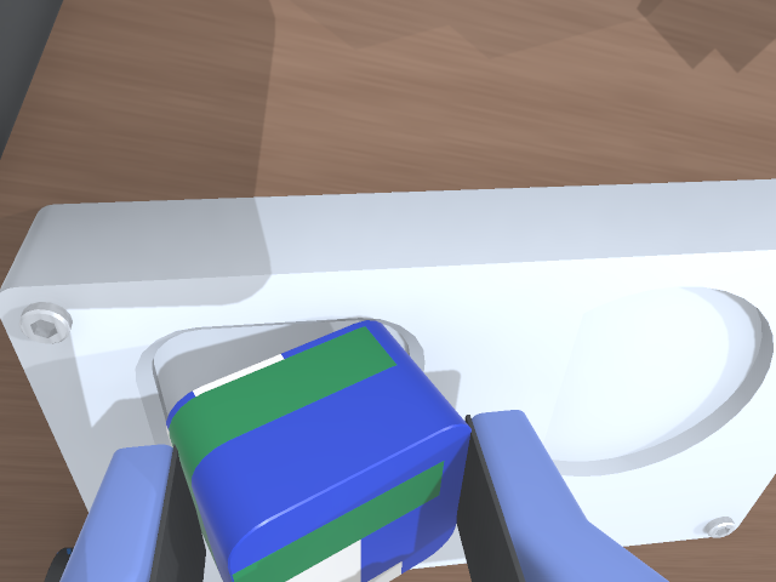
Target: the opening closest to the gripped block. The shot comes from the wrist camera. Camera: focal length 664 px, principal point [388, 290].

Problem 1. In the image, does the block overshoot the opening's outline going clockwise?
No.
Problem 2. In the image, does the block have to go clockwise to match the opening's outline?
Yes.
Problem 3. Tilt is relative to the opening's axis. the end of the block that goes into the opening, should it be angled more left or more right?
right
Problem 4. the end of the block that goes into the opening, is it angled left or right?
left
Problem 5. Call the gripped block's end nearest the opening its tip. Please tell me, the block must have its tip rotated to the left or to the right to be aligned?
To the right.
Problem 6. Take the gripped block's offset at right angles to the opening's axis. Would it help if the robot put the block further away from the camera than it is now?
Yes
